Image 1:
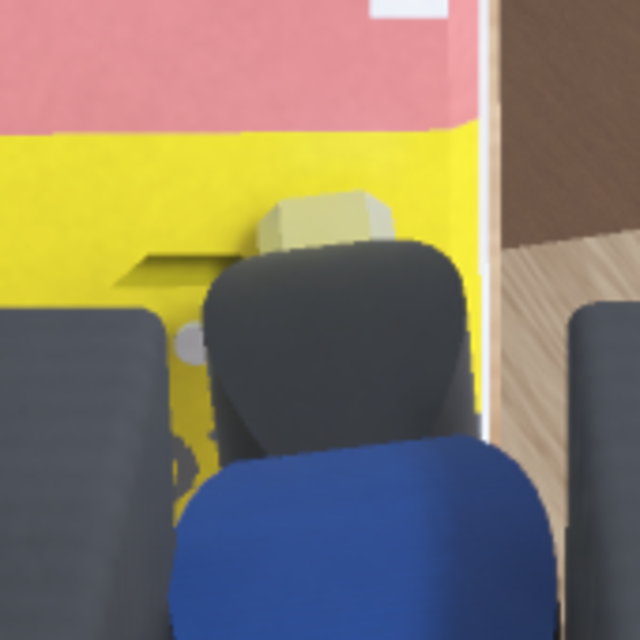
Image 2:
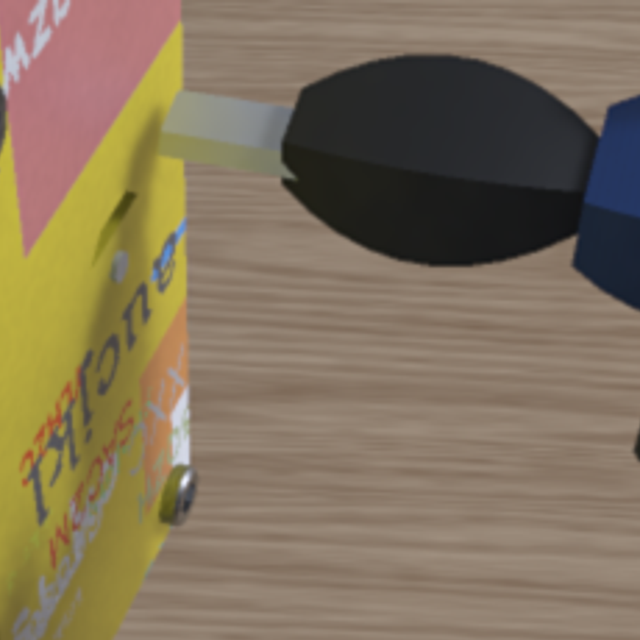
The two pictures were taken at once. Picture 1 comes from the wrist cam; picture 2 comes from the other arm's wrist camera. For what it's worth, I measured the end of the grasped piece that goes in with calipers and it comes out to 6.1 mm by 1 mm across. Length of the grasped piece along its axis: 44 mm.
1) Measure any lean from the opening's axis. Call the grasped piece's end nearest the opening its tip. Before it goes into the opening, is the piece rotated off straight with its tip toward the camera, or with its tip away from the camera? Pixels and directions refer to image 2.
It's rotated with its tip toward the camera.

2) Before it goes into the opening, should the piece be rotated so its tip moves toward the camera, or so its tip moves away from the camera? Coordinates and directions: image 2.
It should be rotated so its tip moves away from the camera.

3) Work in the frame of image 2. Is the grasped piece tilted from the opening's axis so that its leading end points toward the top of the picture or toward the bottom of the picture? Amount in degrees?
Down, 3.4°

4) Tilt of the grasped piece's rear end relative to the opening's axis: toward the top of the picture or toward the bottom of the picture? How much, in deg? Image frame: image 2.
Up, 3.4°

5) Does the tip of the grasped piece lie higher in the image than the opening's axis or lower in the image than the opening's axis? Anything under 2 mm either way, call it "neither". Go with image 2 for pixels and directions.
Higher

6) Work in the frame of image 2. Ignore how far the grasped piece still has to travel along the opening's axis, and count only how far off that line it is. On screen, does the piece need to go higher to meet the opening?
No

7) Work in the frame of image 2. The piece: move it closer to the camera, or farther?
Closer
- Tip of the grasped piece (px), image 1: [322, 204]
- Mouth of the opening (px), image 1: [193, 270]
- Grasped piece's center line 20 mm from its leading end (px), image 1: [346, 425]
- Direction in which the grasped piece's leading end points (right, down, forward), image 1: [-0.09, -0.30, 0.95]
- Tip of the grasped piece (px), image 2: [169, 116]
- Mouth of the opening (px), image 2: [113, 221]
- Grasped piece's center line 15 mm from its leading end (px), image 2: [404, 155]
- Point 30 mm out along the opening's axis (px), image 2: [584, 338]
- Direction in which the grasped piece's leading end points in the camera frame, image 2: [-0.95, -0.22, 0.20]
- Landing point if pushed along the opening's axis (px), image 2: [148, 111]
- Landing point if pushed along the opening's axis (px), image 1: [324, 190]
